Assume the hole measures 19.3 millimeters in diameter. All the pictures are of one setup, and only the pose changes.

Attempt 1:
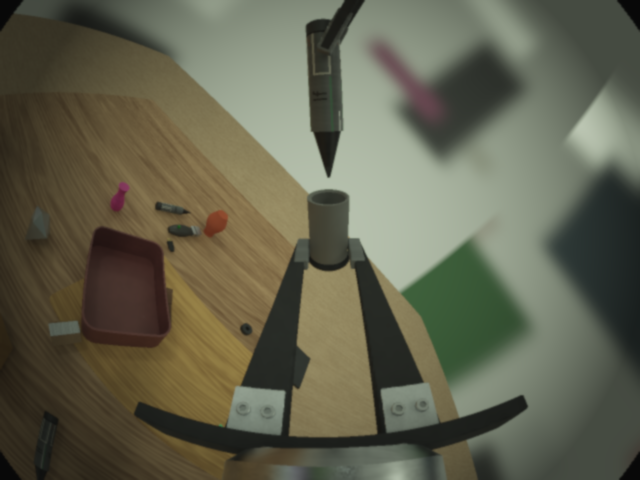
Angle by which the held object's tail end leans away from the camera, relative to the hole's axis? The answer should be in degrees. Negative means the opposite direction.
7
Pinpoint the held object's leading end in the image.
(328, 177)
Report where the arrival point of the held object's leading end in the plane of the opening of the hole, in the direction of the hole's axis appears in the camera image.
(328, 198)
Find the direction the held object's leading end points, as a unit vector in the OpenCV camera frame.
[0.04, 0.89, 0.45]

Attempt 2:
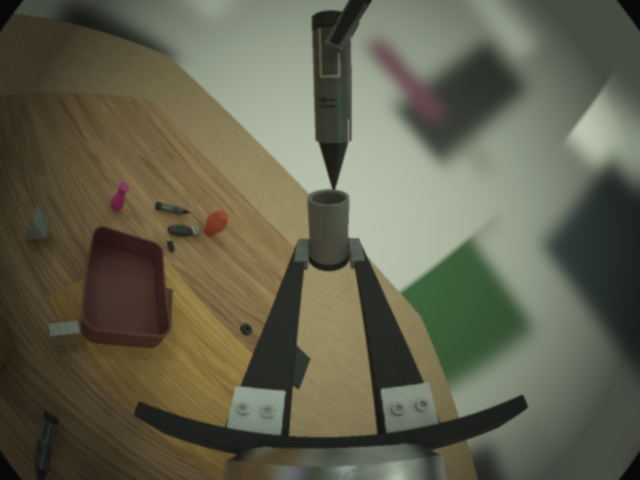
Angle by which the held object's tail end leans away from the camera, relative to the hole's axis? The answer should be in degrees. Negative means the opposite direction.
1
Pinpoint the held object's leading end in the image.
(333, 189)
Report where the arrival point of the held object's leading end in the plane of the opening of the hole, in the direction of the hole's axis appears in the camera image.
(333, 206)
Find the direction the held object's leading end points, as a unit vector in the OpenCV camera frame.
[0.03, 0.84, 0.54]

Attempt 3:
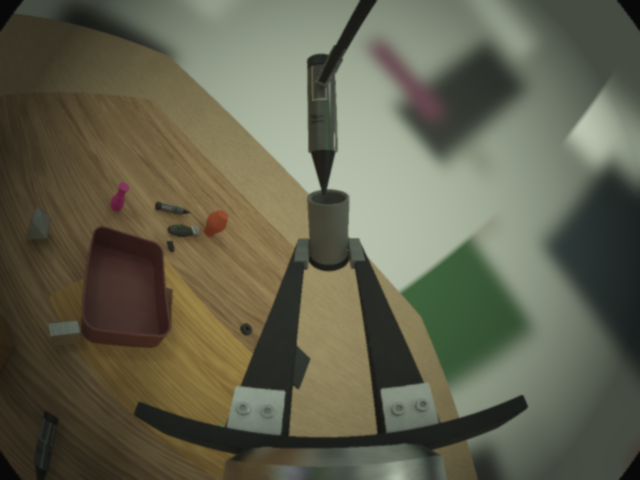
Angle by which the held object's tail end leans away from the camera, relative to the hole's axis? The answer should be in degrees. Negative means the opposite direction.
20
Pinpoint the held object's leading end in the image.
(324, 194)
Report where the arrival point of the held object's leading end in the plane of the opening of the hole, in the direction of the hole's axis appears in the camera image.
(324, 195)
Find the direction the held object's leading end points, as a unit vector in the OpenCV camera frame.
[0.02, 0.97, 0.23]

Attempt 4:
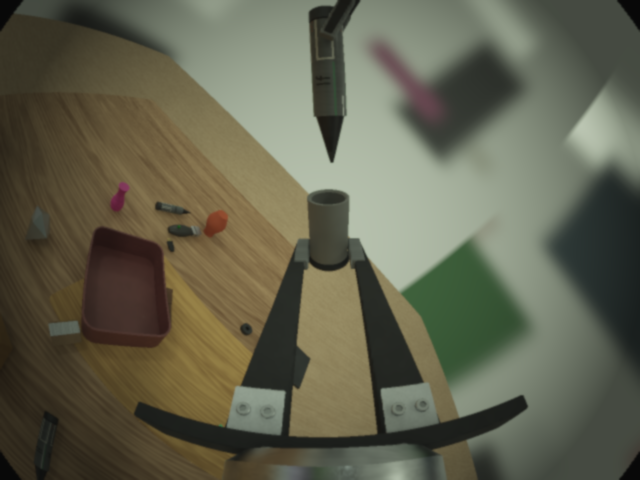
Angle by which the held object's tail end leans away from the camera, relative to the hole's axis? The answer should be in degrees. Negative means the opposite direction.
6
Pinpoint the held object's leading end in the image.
(331, 162)
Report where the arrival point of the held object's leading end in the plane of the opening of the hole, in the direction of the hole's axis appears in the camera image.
(332, 197)
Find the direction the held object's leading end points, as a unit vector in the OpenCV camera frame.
[0.04, 0.89, 0.46]

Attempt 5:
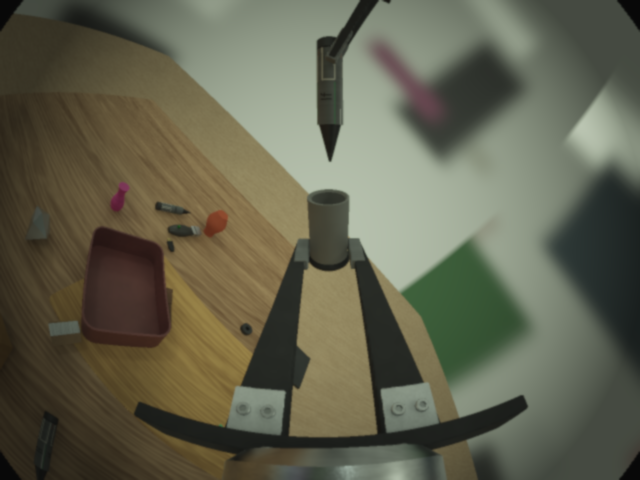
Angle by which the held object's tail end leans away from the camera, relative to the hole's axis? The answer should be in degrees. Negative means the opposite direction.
10
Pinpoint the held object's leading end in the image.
(330, 161)
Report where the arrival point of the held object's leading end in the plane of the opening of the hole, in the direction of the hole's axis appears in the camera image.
(330, 179)
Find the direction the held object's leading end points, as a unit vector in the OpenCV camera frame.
[0.01, 0.91, 0.41]
